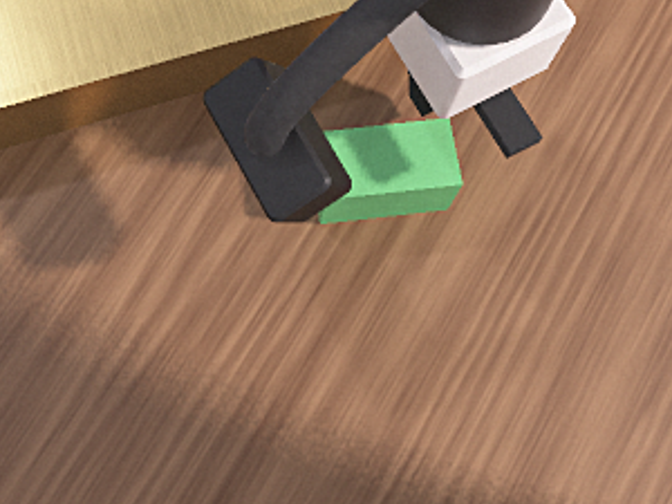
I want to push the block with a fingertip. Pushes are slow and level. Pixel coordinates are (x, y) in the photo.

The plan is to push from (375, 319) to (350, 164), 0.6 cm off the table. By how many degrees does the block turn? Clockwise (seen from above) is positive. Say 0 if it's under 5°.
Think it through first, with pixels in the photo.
In the photo, it goes mostly up.
The center of mass is at (383, 172). Projected to the push's height, it's at (380, 180).
The push's line passes left of the center of mass.
Pushing up, left of the center of mass, turns it clockwise.
Answer: 58
